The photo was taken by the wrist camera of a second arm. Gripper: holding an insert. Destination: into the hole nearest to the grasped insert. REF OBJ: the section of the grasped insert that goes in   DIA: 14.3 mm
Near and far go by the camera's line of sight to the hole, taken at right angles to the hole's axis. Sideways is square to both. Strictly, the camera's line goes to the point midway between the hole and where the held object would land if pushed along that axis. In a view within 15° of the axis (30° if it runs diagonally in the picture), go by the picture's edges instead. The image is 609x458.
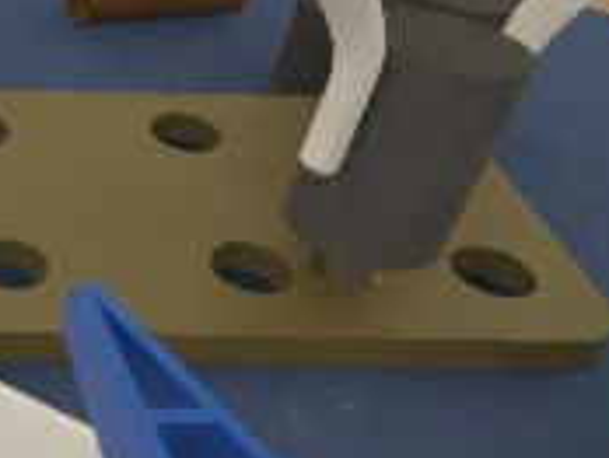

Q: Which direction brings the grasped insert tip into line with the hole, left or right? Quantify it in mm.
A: 16 mm left
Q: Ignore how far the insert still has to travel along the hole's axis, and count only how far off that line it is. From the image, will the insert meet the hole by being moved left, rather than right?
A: Yes
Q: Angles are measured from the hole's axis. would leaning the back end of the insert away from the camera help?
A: no
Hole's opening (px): [251, 266]
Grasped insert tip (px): [340, 269]
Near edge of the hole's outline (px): [241, 288]
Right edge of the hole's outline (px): [292, 280]
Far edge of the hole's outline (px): [261, 245]
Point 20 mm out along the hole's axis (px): [283, 186]
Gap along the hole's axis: 2 mm
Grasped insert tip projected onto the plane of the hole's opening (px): [336, 278]
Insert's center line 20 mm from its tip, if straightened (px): [378, 188]
